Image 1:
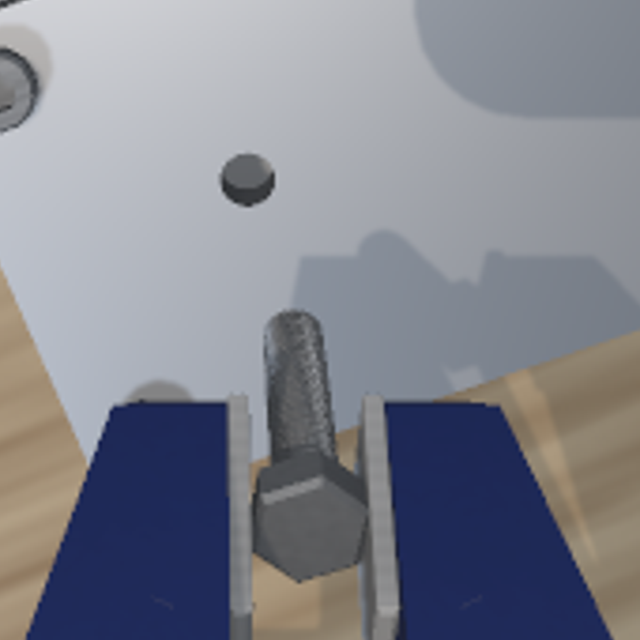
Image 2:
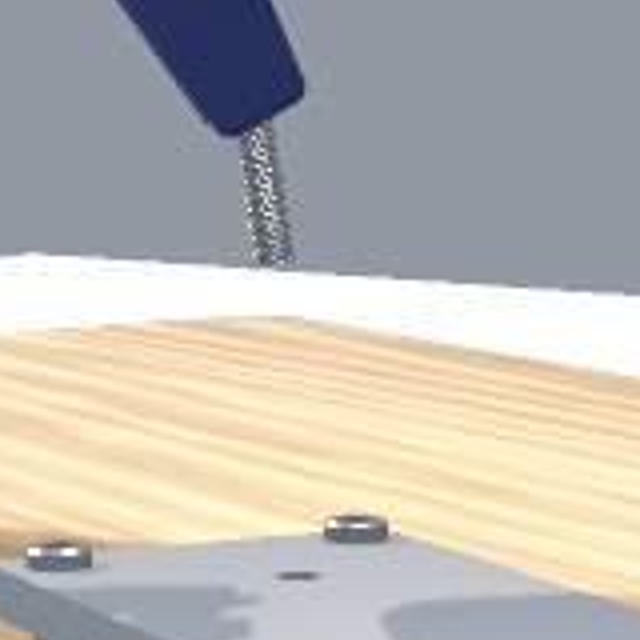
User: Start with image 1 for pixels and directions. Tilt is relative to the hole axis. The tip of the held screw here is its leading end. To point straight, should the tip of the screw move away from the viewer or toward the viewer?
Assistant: away
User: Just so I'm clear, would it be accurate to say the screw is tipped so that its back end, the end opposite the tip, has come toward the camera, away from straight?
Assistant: No
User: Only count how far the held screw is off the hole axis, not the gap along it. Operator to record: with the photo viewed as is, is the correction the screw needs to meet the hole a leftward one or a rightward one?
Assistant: Leftward
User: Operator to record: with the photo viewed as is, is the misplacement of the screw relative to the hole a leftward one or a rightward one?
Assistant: Rightward
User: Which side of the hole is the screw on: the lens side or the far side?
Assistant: the far side
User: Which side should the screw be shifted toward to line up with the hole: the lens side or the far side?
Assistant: the lens side
